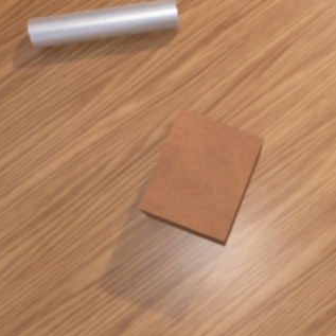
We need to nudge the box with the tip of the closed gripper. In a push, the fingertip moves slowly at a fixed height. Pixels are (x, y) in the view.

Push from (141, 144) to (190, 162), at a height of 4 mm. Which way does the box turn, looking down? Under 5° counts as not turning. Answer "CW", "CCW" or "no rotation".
CW
